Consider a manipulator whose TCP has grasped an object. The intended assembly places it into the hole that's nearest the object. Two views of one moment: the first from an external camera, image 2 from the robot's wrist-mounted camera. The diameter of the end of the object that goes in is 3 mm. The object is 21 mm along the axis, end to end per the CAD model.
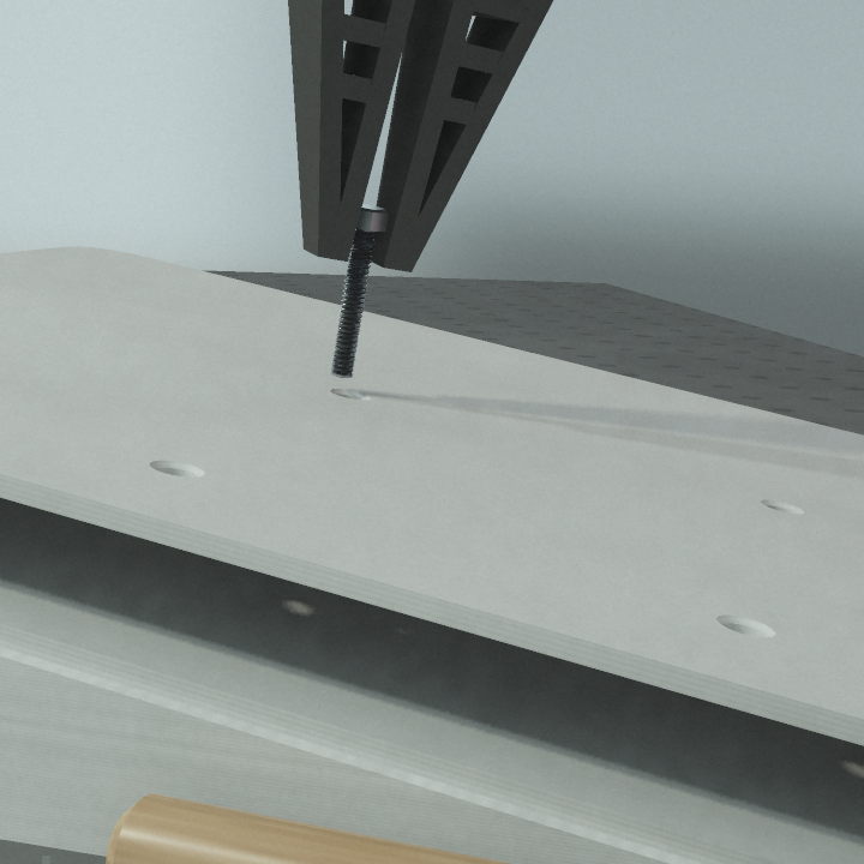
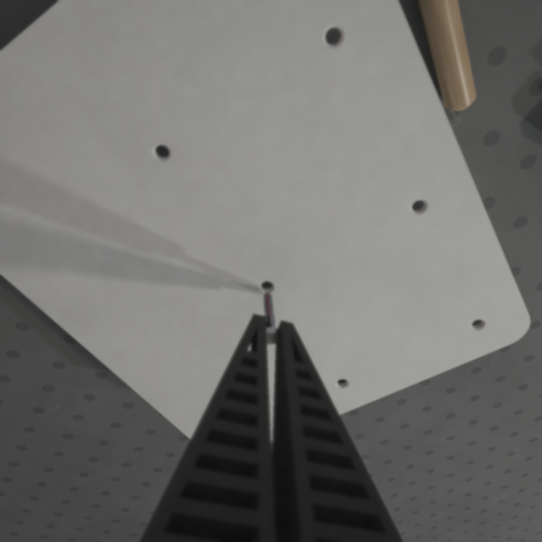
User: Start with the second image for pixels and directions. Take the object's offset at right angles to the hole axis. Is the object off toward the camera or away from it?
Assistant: away

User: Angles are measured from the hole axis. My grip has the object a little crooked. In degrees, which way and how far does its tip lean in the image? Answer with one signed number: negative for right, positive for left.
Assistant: 2°

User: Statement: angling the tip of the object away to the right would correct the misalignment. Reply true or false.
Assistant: true
